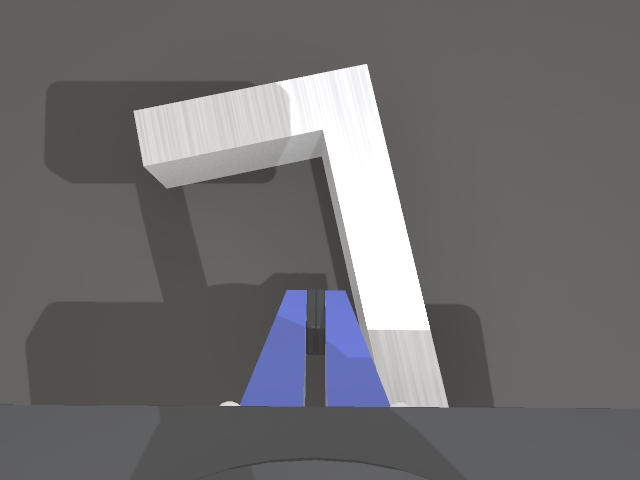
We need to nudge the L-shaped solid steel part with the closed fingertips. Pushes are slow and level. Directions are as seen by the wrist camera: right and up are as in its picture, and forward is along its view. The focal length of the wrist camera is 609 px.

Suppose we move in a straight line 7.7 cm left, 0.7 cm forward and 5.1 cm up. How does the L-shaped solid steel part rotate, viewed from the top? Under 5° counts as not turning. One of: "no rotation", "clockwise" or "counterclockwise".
no rotation

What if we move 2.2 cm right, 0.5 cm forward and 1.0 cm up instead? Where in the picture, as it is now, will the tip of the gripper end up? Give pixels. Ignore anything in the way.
(389, 268)

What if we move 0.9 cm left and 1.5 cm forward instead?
(287, 297)

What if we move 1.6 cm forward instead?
(315, 297)

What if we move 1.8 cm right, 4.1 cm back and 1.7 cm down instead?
(395, 395)

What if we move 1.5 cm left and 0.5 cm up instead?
(264, 285)

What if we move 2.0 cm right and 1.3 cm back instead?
(390, 307)
